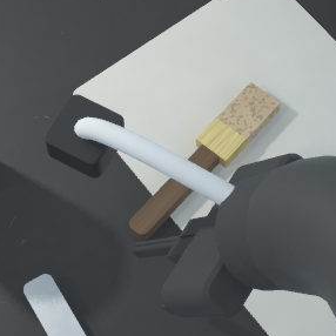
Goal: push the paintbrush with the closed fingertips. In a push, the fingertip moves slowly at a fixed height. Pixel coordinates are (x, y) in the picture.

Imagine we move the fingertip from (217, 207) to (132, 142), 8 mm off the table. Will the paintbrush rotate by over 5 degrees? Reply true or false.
true
